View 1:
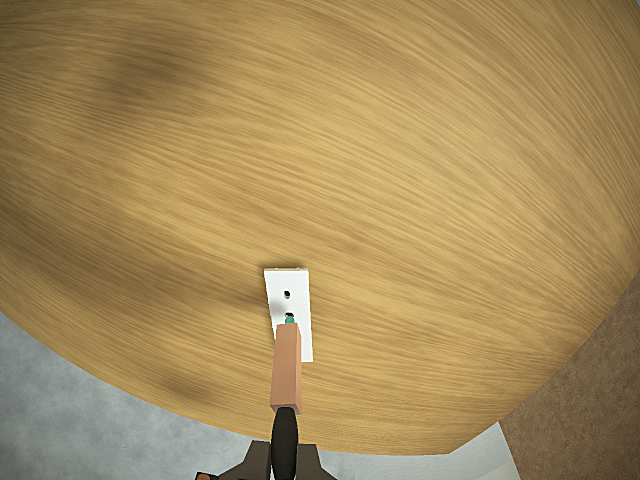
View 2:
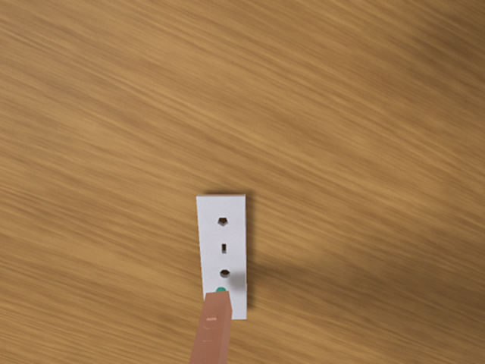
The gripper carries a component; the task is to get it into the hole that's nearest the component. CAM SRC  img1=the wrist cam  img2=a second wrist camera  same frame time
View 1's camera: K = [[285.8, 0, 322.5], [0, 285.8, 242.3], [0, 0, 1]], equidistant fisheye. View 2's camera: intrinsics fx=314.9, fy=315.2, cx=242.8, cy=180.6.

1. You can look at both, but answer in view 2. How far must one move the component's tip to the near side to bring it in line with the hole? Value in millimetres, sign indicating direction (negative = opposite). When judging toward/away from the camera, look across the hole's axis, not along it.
4
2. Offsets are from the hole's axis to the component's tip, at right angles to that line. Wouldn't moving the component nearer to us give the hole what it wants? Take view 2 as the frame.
Yes
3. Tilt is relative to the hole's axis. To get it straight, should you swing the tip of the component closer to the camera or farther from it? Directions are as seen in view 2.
closer
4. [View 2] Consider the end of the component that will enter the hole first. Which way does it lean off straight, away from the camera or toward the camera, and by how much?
Away from the camera, 3°
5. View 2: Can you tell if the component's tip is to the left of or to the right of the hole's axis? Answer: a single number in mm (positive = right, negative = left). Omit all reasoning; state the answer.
-1
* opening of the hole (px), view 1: (289, 315)
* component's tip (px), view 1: (290, 319)
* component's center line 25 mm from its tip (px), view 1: (288, 357)
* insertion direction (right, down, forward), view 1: [-0.02, -0.47, 0.88]
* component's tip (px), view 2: (221, 291)
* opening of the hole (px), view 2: (225, 273)
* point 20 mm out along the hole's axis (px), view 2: (221, 302)
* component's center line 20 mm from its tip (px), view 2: (216, 321)
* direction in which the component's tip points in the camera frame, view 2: [0.05, -0.32, 0.95]
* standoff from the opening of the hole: 8 mm
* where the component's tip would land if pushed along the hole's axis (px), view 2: (222, 280)
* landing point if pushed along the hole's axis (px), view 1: (291, 310)
